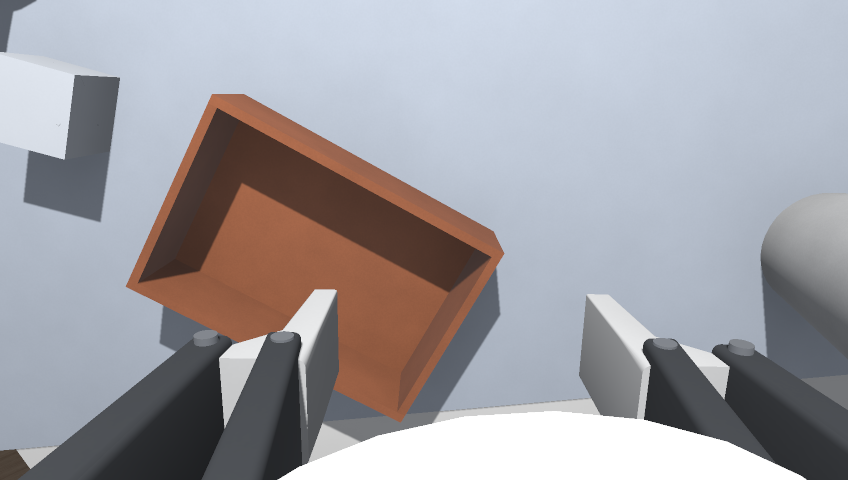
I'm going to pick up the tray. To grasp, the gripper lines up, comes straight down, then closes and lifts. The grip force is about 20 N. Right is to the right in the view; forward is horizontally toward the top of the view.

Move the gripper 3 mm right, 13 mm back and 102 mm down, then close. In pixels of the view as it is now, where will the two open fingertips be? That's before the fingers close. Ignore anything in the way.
(379, 266) and (526, 269)

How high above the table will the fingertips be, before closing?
35 mm

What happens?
It's held firmly, and lifts cleanly.

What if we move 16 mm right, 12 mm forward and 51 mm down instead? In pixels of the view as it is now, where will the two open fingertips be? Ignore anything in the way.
(404, 240) and (592, 244)

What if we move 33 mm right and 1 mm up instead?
(461, 334) and (708, 338)

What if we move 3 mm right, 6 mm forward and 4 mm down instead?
(351, 306) and (592, 311)

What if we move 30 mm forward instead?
(333, 222) and (590, 227)
